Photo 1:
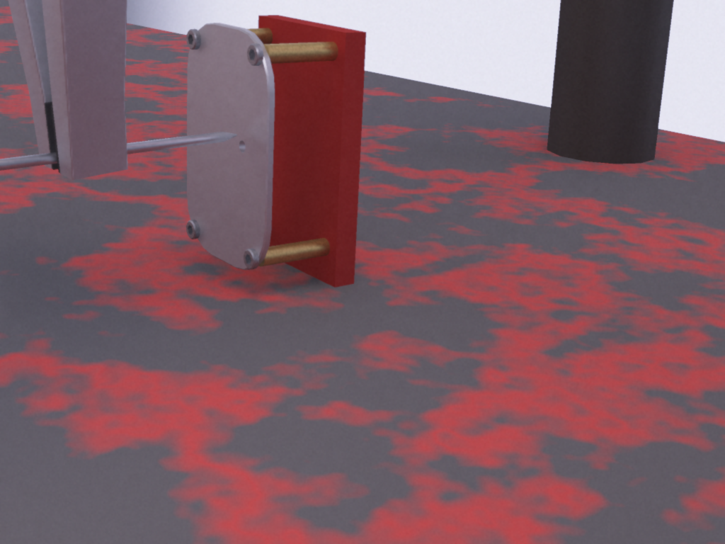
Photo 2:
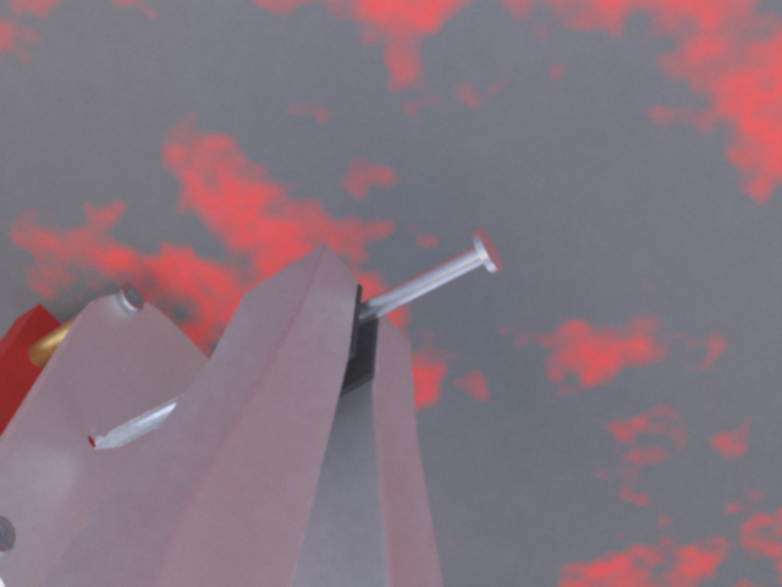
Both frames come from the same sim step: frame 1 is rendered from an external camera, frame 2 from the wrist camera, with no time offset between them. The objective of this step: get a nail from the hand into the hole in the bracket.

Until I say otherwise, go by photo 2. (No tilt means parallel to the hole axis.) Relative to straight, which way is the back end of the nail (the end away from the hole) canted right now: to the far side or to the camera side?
Far side
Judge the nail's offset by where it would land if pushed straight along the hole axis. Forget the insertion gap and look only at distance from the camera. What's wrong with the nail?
Too close to the camera.
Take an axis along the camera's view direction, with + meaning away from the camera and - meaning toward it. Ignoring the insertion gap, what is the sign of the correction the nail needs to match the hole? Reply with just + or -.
+
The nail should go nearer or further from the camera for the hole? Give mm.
Further, 3.1 mm.
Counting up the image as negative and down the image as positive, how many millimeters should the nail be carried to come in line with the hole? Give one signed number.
-1.2 mm
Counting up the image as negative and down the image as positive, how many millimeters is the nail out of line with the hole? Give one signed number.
+1.2 mm
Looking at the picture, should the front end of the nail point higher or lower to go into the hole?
lower
